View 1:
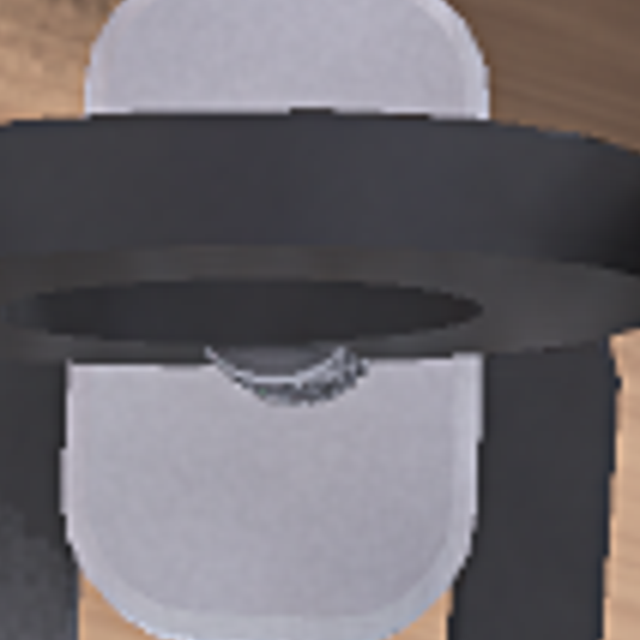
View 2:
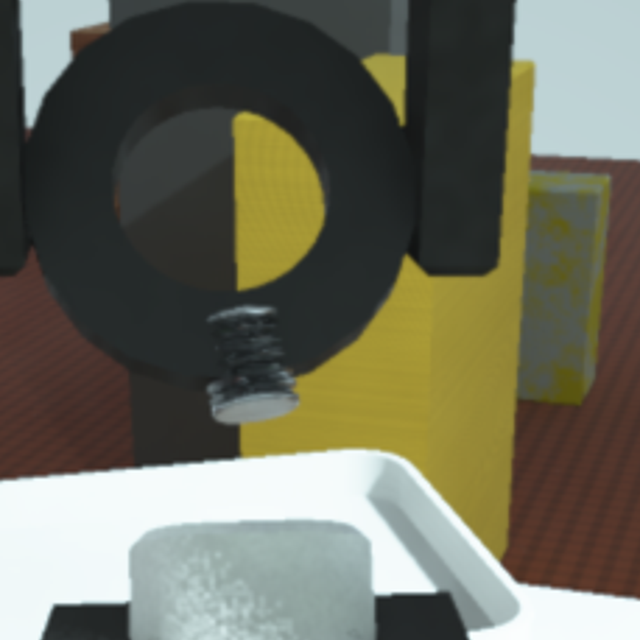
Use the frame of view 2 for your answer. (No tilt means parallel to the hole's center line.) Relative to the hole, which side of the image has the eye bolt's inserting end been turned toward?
Right

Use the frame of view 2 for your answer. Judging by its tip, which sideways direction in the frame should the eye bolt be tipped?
Left

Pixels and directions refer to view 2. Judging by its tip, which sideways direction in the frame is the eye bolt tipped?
Right

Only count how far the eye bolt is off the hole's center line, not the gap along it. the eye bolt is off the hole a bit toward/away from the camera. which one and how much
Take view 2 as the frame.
toward, 1.8 mm
